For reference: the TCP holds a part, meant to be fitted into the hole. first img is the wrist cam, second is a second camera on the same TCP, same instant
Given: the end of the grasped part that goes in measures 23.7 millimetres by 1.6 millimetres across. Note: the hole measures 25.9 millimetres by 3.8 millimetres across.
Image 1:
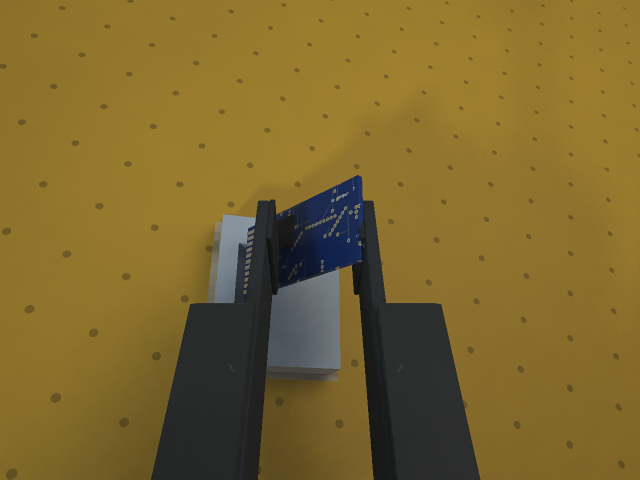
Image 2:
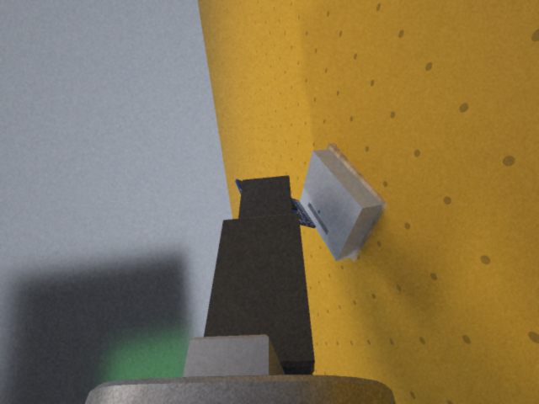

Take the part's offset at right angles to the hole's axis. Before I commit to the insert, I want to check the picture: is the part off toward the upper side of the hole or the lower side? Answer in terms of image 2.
It's off toward the upper side in the picture.
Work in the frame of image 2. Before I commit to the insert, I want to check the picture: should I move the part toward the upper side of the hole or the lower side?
Move it toward the lower side in the picture.
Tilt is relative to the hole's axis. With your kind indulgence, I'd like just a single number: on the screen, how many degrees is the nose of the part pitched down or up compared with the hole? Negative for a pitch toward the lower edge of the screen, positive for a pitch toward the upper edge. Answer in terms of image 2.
-18.0°
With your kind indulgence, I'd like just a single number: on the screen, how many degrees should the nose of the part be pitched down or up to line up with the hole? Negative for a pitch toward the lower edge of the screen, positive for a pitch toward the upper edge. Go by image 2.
+18.0°
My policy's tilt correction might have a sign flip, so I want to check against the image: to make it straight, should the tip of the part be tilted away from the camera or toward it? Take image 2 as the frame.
The tip should be tilted toward the camera.
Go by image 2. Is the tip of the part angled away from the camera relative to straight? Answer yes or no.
yes
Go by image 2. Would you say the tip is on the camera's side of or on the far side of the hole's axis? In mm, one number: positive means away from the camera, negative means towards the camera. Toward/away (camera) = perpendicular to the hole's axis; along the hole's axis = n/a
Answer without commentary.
1.8
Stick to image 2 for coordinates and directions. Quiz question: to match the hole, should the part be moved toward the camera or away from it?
Toward it
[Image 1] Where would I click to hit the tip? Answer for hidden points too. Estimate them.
(247, 262)
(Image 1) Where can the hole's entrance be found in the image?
(241, 279)
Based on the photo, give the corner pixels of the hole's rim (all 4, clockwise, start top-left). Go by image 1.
(238, 242), (250, 244), (245, 318), (232, 317)
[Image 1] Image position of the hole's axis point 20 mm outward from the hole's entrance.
(248, 257)
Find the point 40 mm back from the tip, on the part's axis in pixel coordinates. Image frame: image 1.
(337, 226)
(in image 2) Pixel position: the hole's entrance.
(317, 217)
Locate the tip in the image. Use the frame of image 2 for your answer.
(306, 213)
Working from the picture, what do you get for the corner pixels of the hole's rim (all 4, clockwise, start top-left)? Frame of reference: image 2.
(308, 201), (328, 230), (326, 235), (307, 205)
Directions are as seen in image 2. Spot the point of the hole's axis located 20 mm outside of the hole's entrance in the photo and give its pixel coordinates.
(287, 223)
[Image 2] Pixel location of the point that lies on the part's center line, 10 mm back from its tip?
(295, 210)
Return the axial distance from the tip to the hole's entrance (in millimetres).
5.9 mm
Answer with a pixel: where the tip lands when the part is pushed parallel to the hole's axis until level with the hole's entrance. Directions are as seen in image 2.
(314, 212)
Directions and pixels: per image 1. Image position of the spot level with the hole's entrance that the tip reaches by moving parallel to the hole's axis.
(245, 269)
